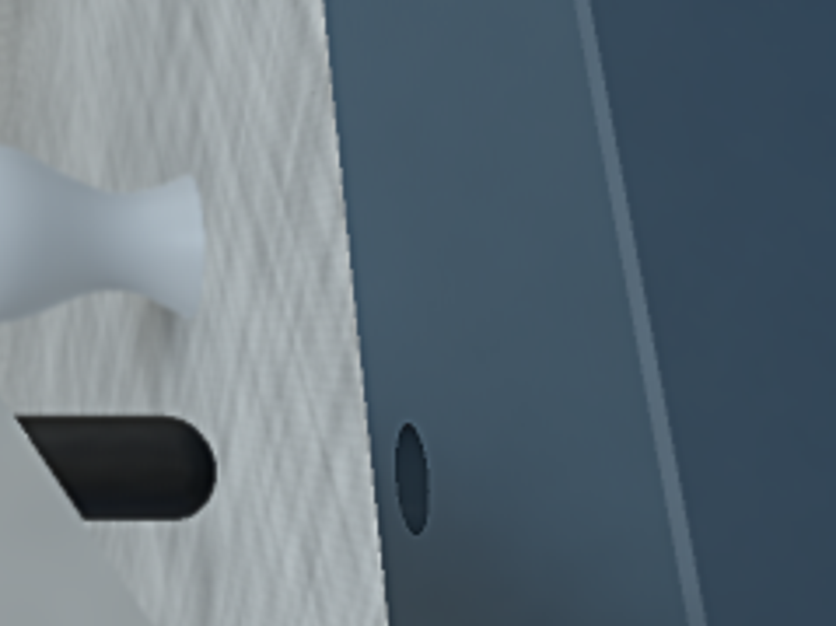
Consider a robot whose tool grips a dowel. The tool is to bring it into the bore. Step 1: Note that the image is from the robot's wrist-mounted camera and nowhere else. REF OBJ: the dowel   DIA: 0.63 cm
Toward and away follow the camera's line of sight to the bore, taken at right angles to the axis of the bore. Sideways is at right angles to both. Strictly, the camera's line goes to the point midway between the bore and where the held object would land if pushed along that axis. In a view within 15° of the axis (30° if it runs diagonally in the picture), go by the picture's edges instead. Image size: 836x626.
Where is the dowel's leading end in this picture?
(215, 467)

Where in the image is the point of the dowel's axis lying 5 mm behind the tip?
(138, 467)

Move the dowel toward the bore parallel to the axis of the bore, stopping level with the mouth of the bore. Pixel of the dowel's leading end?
(415, 481)

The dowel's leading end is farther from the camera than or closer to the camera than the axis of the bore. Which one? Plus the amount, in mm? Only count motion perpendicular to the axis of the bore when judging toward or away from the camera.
Closer, 0.6 mm
